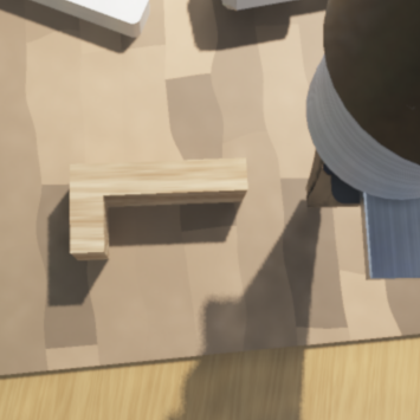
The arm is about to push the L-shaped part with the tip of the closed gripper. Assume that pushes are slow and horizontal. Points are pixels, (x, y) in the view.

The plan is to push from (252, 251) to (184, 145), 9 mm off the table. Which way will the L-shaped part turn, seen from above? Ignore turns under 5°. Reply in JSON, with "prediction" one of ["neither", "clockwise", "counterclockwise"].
{"prediction": "counterclockwise"}
